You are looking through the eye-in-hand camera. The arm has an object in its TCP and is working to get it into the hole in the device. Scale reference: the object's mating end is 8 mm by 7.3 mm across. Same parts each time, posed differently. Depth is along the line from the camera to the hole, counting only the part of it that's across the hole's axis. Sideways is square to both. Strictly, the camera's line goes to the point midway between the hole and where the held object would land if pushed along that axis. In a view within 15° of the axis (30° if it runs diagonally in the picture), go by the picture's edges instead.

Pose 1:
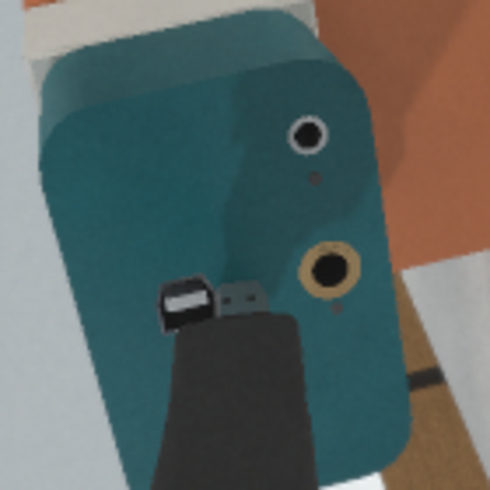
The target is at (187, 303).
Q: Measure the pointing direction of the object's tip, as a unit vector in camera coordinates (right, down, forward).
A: [-0.03, -0.51, 0.86]

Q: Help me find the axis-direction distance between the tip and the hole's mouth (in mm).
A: 2.7

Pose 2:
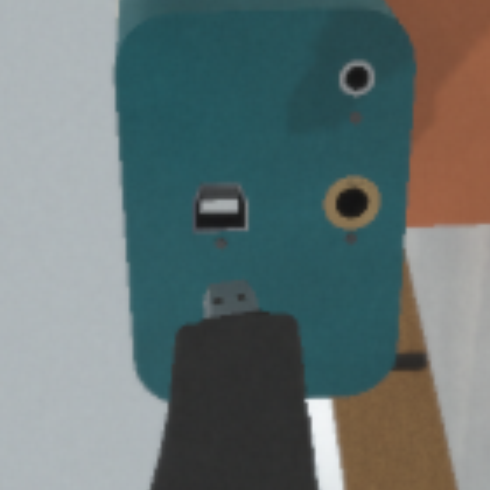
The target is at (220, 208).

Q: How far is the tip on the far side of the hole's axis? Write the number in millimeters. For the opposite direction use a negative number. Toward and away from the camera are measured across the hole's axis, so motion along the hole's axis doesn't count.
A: +3.4

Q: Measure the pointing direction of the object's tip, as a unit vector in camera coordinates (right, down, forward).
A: [-0.10, -0.51, 0.85]

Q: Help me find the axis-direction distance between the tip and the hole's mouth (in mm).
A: 26.9

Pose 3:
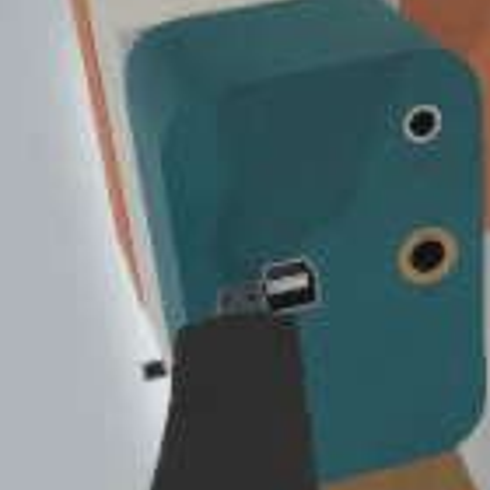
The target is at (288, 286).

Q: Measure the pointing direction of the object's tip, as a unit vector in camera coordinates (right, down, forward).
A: [-0.03, -0.51, 0.86]

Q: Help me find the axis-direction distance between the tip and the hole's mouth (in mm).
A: 1.0

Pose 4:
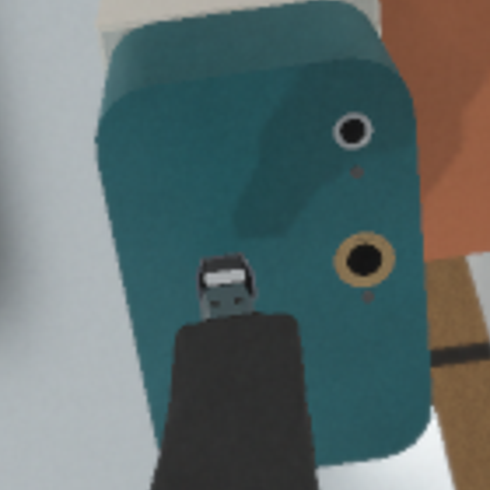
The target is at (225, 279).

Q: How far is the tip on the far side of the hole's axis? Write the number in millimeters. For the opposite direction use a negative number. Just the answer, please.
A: -1.4

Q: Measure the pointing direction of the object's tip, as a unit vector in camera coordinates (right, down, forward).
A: [-0.13, -0.48, 0.87]

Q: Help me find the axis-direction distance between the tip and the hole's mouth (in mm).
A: 11.6

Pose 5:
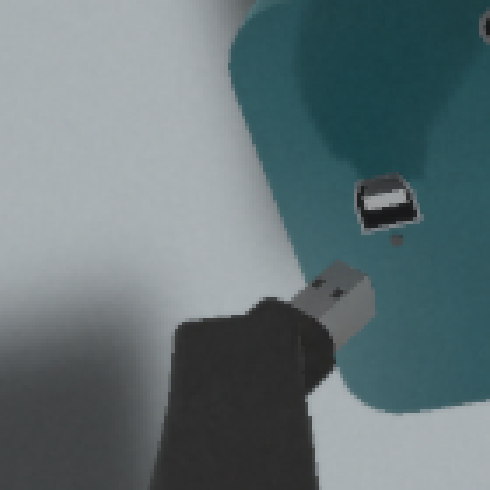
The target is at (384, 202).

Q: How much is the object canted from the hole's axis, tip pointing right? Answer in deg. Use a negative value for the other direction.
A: +30

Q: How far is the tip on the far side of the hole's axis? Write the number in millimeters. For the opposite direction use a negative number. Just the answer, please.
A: +6.1

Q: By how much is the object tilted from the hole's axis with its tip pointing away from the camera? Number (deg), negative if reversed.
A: -18

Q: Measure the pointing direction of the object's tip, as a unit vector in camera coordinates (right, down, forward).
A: [0.66, -0.58, 0.48]

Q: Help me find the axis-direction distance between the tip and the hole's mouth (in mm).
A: 14.9

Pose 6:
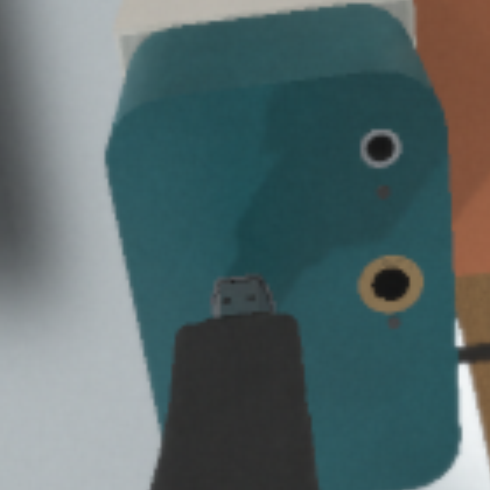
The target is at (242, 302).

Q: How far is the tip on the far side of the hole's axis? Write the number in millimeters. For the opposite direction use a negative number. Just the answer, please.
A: 0.0

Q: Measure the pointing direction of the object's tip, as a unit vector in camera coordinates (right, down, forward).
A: [-0.03, -0.51, 0.86]

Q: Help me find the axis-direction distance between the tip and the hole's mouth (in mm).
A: 0.1

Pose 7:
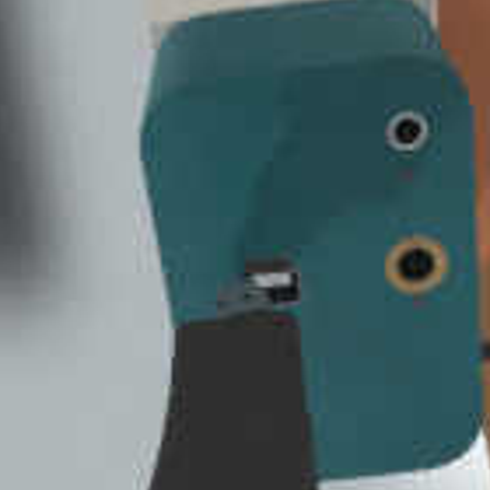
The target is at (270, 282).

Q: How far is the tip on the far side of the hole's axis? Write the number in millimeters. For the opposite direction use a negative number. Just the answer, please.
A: +0.5

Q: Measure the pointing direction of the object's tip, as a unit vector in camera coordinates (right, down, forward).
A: [-0.03, -0.51, 0.86]

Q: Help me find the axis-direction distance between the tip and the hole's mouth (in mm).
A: 5.4

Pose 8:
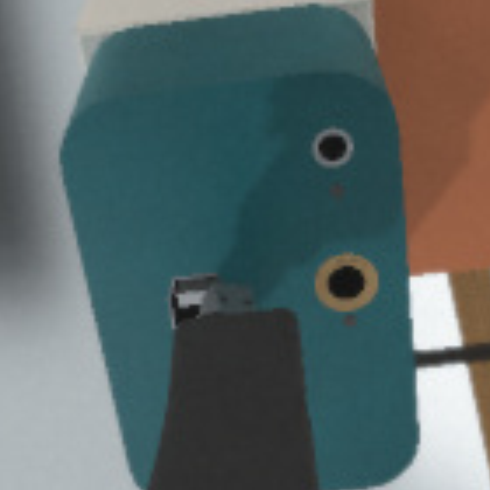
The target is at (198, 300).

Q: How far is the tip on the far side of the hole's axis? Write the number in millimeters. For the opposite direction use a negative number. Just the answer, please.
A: -0.5

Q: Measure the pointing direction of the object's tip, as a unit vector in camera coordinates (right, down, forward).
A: [-0.12, -0.50, 0.86]

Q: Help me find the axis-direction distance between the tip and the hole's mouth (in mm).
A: 1.7
